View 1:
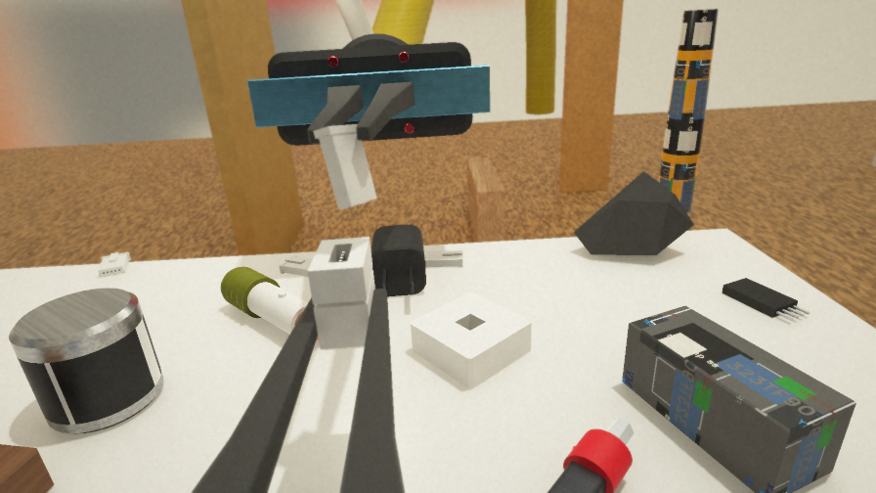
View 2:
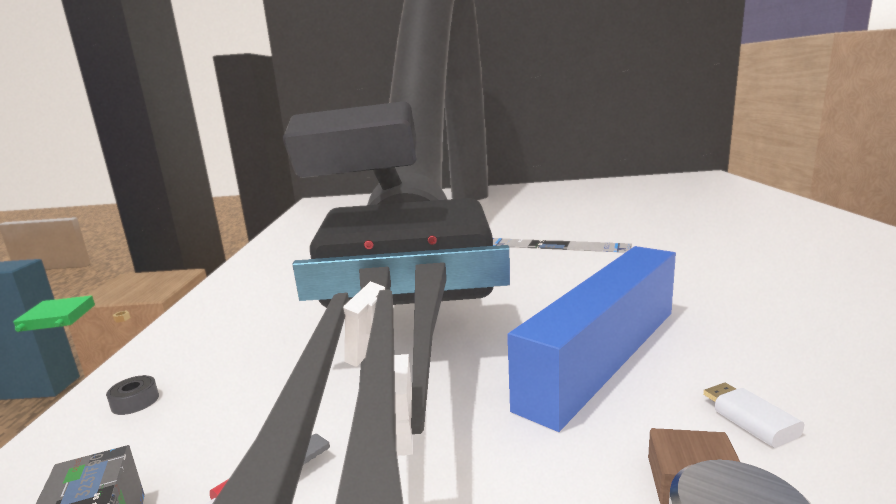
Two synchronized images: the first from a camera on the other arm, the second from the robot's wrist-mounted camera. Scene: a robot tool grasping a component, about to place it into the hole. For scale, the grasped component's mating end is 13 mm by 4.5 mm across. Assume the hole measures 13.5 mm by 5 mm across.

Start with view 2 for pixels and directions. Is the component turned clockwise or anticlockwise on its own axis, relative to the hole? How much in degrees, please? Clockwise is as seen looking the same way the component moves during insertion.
27° clockwise
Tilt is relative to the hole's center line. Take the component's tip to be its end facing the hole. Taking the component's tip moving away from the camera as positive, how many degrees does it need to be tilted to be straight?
-13°
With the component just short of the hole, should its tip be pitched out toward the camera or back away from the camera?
Out toward the camera
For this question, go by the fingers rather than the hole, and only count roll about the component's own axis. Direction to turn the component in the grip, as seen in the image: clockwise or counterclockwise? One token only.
counterclockwise
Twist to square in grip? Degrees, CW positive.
-28°
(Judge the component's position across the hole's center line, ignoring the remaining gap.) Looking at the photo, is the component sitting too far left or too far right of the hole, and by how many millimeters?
Too far left, 6.4 mm
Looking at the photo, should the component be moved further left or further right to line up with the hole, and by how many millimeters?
Further right, 6.4 mm
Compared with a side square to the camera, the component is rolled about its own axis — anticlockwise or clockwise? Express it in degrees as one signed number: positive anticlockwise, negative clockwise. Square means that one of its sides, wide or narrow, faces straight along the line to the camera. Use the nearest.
-30
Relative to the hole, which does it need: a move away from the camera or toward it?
away
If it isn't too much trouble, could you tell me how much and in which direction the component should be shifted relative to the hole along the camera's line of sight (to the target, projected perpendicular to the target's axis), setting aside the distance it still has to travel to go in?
3.9 mm away from the camera
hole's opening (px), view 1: (340, 252)
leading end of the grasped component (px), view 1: (358, 204)
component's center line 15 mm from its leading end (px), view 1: (343, 149)
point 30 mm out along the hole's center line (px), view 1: (325, 141)
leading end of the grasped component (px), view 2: (362, 351)
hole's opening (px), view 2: (385, 374)
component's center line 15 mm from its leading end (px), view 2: (363, 313)
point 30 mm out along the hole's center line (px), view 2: (375, 289)
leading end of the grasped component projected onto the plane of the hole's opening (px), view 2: (366, 384)
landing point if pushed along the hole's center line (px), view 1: (363, 244)
